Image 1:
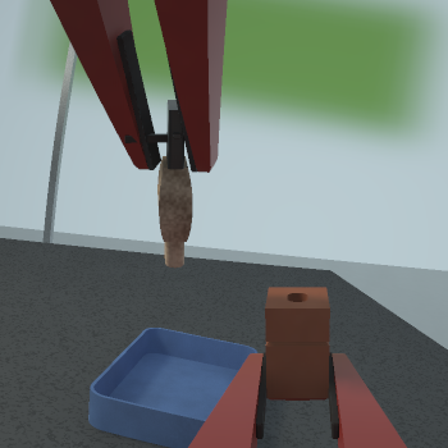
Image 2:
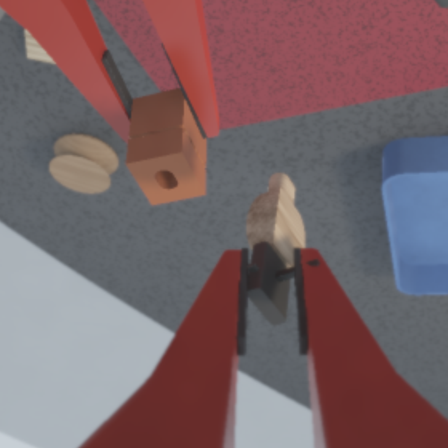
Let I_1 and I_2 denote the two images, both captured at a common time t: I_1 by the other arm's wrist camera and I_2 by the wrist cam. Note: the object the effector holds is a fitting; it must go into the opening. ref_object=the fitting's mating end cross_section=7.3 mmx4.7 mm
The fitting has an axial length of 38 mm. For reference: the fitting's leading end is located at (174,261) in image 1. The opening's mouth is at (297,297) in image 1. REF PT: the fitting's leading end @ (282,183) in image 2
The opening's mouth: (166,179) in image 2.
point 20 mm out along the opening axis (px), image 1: (297,215)
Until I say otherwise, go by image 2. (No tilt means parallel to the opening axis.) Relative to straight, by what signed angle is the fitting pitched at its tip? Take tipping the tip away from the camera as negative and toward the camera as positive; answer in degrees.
-11°
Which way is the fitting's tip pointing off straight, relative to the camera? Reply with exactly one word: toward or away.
away
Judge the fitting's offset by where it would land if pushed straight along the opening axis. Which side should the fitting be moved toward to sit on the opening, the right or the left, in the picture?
left
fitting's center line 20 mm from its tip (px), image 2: (274,243)
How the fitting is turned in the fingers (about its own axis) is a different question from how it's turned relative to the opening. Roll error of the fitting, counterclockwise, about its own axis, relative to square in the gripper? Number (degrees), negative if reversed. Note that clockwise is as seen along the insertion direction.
29
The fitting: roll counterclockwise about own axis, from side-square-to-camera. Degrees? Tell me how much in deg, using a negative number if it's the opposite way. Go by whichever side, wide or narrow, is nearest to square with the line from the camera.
34
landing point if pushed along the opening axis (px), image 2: (280,154)
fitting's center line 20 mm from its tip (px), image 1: (174,182)
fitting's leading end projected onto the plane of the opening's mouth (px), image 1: (176,297)
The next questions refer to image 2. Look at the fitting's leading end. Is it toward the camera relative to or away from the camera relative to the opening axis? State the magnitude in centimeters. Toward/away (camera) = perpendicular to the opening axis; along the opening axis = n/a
toward, 1.0 cm
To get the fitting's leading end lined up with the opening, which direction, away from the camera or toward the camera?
away
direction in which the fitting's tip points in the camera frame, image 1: [-0.08, 0.91, 0.41]
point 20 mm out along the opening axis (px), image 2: (162,246)
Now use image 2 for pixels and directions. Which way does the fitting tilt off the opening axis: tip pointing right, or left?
right
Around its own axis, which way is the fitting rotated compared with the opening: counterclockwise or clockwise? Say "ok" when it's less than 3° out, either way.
counterclockwise
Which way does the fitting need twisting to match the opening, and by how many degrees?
Clockwise, 14°
